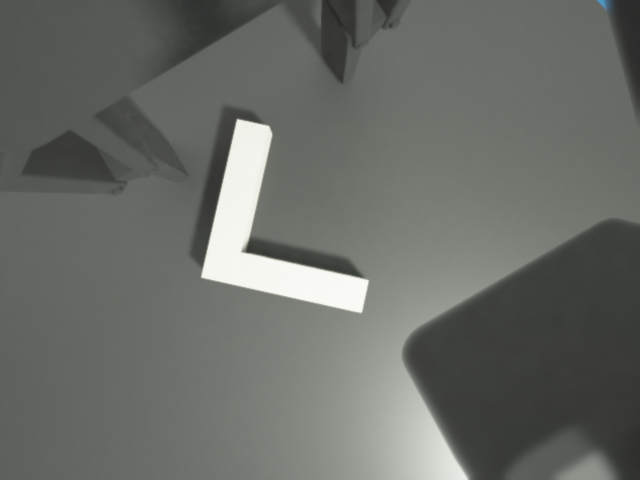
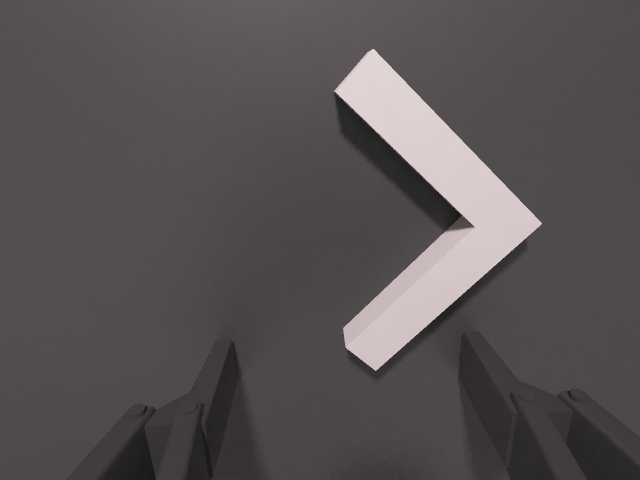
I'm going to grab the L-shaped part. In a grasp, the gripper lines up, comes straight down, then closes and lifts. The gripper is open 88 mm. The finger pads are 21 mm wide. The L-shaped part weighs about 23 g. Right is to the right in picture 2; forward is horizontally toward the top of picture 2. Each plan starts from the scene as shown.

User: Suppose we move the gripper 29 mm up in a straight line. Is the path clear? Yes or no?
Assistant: Yes

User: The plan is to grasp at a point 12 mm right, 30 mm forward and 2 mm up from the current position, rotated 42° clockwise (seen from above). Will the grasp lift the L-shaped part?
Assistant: Yes

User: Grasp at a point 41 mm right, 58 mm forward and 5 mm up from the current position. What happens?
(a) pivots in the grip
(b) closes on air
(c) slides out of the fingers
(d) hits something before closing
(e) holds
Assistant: e
